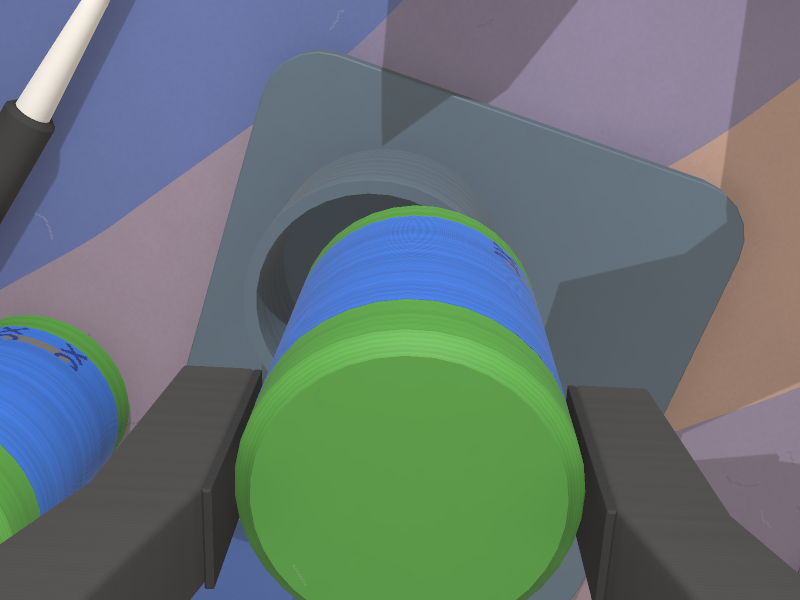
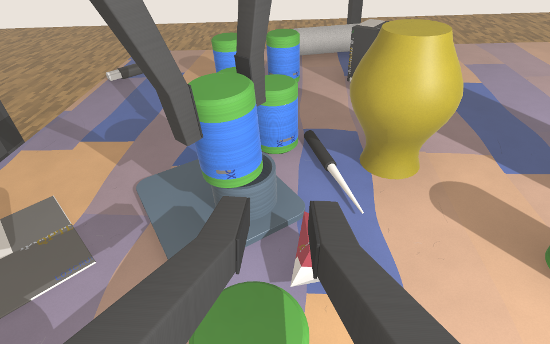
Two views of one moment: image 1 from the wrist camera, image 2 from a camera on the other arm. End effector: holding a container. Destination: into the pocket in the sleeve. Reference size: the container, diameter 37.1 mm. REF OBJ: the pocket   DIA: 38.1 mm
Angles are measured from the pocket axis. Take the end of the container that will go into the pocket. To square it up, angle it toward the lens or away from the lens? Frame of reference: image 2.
Toward the lens
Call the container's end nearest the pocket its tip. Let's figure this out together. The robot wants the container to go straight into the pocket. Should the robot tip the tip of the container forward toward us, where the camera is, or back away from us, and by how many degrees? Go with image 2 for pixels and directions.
Forward toward us, 2 degrees.
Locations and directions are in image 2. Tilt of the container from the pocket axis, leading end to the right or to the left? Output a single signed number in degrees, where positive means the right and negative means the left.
2
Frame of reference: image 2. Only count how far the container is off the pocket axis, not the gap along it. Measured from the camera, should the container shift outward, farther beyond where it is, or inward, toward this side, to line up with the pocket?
Outward
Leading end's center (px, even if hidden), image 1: (417, 316)
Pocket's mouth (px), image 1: (372, 309)
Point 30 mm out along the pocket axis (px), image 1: (349, 386)
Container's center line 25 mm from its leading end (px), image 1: (414, 381)
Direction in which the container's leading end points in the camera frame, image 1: [0.03, -0.33, 0.94]
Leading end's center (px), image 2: (233, 170)
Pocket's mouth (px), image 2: (242, 167)
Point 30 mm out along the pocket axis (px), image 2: (236, 126)
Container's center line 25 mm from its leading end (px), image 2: (226, 135)
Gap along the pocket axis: 2.5 mm
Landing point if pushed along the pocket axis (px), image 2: (233, 173)
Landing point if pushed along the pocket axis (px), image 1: (418, 311)
